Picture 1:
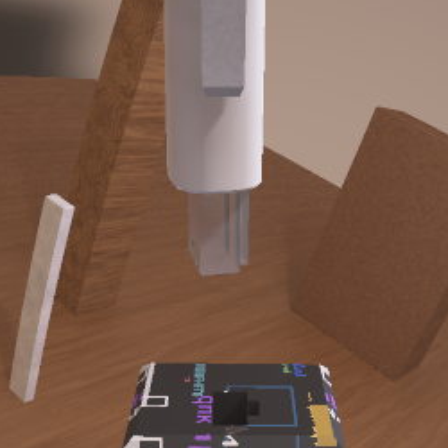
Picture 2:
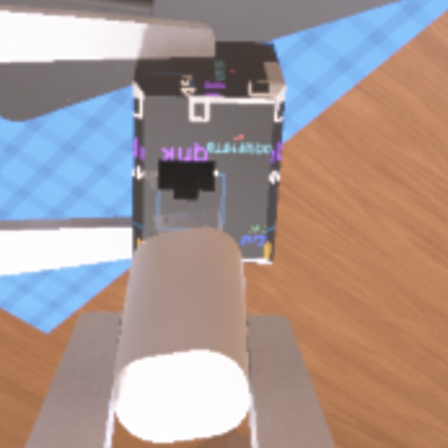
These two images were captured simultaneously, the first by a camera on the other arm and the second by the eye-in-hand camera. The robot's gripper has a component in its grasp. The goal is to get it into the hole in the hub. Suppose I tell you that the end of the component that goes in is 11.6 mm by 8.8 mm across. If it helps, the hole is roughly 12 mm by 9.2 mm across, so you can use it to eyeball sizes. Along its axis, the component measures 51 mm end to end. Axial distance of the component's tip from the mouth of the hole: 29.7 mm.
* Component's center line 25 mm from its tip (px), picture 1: (213, 120)
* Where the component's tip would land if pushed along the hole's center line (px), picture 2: (190, 162)

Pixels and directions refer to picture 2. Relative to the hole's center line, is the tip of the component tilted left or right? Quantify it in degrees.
Right, 1°
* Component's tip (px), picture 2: (189, 226)

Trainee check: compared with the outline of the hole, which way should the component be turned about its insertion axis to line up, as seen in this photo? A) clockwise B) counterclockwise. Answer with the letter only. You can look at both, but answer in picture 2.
A

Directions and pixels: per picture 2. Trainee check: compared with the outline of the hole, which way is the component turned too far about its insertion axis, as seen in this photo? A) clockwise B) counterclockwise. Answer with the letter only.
B
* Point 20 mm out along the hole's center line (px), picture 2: (185, 217)
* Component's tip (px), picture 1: (213, 262)
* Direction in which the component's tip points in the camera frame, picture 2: [0.05, -0.43, 0.90]
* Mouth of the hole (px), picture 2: (186, 175)
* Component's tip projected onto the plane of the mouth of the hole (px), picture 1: (214, 405)

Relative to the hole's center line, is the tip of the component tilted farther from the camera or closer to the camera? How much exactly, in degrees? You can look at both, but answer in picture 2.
0°

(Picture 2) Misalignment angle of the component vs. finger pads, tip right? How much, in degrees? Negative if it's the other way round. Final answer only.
+1

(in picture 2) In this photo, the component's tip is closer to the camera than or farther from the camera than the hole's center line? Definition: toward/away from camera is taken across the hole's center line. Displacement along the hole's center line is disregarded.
Closer

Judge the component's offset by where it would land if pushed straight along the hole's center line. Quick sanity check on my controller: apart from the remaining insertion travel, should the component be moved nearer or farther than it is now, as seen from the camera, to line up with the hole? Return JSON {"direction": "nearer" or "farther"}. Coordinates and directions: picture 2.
{"direction": "farther"}
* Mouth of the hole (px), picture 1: (229, 407)

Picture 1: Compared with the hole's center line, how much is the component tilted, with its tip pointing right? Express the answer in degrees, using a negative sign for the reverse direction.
0

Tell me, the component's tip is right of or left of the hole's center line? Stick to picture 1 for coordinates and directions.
Left
